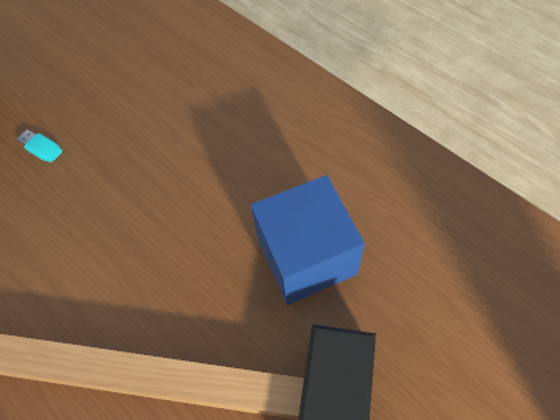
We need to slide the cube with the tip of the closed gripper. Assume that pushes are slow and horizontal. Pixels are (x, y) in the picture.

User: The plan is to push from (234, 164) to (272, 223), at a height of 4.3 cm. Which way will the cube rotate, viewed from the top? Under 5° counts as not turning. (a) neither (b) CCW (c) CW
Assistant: b
